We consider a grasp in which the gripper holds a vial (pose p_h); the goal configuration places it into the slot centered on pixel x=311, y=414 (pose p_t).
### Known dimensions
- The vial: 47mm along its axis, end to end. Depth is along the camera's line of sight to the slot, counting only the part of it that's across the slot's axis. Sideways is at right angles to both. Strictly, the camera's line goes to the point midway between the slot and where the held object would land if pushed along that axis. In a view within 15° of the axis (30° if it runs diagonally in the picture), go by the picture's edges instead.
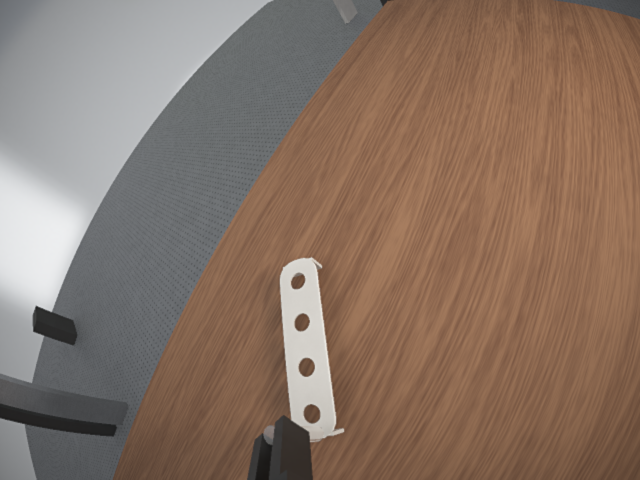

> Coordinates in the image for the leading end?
(317, 433)
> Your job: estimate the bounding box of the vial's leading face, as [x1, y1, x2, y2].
[311, 426, 323, 440]
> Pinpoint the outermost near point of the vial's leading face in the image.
(323, 432)
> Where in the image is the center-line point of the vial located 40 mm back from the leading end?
(278, 435)
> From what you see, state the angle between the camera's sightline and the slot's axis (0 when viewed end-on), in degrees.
29°
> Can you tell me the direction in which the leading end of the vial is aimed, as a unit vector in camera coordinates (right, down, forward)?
[0.57, 0.46, 0.68]
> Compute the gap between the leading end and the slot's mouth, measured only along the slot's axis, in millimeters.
10.9 mm
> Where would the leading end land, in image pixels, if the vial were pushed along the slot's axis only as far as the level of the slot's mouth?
(324, 431)
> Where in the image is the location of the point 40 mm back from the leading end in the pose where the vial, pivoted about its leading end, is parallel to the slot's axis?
(286, 441)
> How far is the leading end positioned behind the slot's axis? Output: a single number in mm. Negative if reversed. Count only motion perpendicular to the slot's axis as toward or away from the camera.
-7.3
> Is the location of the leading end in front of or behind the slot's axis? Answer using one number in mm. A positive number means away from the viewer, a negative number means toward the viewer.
-7.3
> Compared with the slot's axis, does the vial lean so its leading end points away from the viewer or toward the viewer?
toward
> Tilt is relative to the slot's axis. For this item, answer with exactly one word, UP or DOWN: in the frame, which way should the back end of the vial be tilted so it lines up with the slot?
DOWN
